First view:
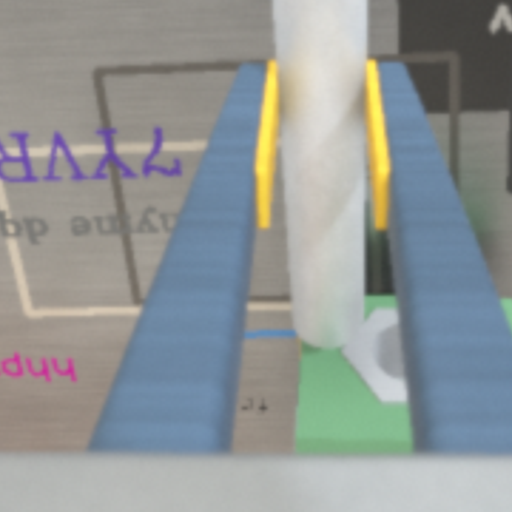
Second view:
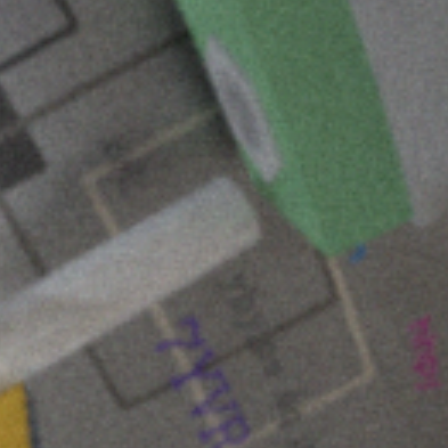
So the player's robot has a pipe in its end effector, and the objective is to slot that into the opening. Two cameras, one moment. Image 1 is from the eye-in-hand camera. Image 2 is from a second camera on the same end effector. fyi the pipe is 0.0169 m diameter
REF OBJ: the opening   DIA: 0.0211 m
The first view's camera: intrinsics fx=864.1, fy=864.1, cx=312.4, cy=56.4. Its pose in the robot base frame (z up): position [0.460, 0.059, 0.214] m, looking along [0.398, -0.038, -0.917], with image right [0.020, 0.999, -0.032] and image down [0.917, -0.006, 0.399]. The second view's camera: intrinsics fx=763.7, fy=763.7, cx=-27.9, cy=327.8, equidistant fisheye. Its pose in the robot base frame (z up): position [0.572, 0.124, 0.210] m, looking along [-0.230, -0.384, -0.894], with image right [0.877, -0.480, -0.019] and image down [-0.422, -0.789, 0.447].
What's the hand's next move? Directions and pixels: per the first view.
Swing the pipe's tail end 11 degrees away from the viewer, pivoting on its tip. Move the pipe 21.1 mm to the right. Then guide it straight in.
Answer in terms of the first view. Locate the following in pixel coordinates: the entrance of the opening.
(416, 351)
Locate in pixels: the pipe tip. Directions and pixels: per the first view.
(327, 318)
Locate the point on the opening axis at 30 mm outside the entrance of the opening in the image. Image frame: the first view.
(421, 247)
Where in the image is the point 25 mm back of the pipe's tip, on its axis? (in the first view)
(326, 244)
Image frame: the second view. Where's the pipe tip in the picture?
(238, 209)
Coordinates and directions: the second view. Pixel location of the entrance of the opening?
(240, 111)
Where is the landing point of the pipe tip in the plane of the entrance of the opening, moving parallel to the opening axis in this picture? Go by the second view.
(270, 194)
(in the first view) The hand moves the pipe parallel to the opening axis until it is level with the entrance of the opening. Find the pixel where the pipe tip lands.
(327, 345)
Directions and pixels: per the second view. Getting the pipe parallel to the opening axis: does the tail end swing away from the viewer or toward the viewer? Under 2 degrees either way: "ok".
Away
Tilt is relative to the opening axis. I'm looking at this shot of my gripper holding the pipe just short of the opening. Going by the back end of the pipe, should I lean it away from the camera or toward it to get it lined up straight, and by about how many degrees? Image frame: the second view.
Away from the camera, 10°
